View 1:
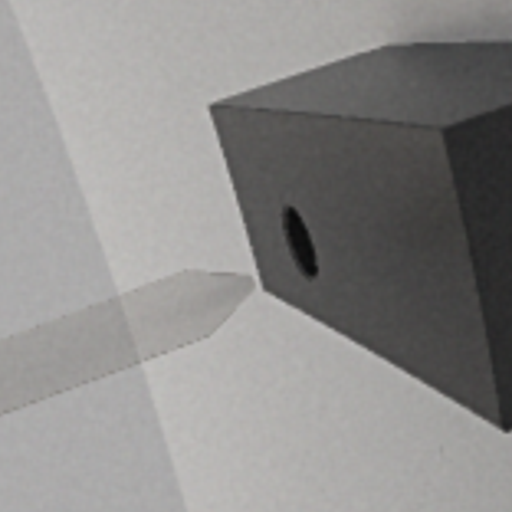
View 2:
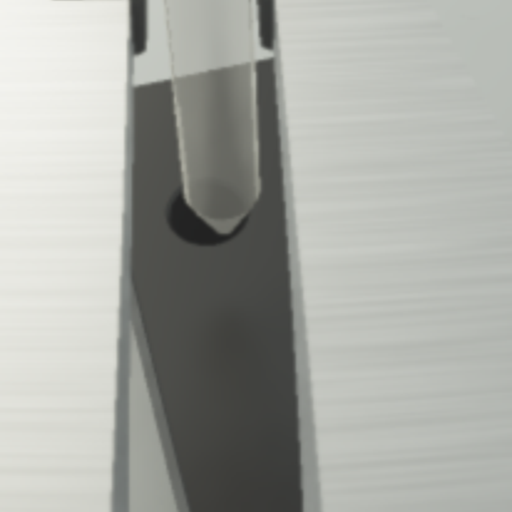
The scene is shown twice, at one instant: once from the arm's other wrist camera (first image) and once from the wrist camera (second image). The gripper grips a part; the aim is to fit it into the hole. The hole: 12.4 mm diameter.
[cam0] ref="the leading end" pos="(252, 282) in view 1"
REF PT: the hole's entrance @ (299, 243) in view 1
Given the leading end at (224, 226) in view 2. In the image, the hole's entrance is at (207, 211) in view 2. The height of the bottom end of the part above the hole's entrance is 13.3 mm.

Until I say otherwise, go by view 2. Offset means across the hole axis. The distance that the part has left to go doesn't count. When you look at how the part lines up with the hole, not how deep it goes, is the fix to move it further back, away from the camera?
Yes

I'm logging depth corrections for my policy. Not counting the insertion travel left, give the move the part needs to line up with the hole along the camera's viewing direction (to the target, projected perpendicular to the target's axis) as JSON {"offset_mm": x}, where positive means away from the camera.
{"offset_mm": 12}

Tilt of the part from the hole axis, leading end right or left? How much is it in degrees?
Right, 1.1 deg

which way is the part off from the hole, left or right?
right

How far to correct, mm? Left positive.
3 mm
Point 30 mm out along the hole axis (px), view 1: (135, 302)
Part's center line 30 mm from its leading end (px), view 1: (73, 350)
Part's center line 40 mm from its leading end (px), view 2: (211, 48)
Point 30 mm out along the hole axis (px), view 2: (201, 93)
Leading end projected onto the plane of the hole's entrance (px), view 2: (226, 273)
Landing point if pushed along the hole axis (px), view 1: (327, 254)

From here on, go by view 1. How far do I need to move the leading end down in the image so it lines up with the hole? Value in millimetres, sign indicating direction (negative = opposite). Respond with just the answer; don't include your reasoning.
-3

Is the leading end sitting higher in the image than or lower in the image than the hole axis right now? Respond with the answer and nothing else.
Lower

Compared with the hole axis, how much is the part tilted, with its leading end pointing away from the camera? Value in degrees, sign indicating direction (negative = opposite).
-0.4
